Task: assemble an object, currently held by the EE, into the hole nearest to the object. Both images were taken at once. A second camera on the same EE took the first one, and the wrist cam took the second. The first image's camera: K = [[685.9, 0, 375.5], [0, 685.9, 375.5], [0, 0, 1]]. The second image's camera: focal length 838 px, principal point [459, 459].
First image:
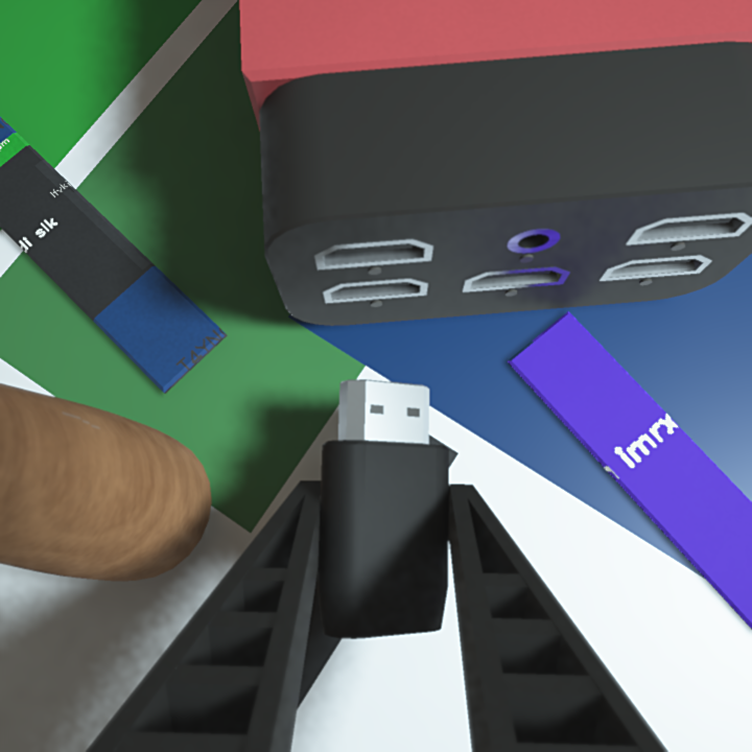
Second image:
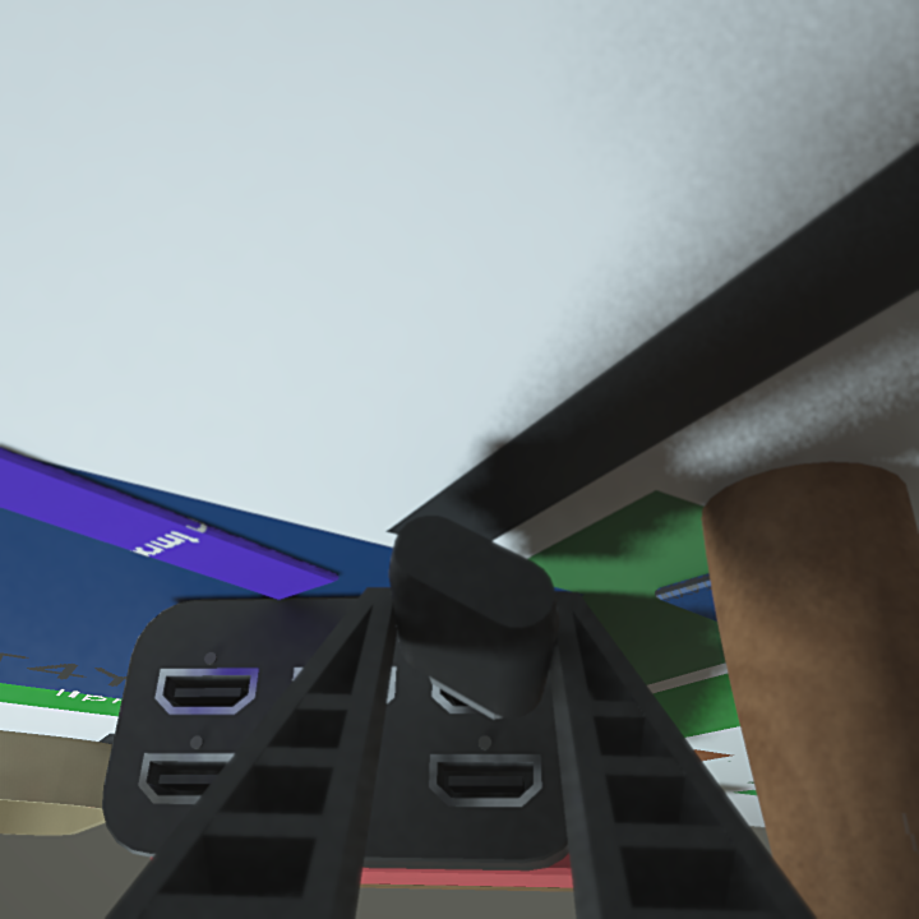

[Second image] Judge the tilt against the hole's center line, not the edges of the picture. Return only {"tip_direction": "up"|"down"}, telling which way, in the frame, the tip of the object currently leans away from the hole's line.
{"tip_direction": "down"}
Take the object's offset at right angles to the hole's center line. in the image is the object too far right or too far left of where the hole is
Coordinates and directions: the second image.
too far left
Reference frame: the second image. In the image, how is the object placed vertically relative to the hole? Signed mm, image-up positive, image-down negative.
-4 mm
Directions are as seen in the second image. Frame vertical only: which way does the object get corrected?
Toward the top
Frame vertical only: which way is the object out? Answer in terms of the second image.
Toward the bottom
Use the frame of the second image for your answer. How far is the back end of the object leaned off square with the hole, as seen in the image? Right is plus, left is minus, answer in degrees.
6°
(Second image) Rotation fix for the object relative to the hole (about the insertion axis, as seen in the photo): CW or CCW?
CCW
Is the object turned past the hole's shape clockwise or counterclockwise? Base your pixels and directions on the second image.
clockwise
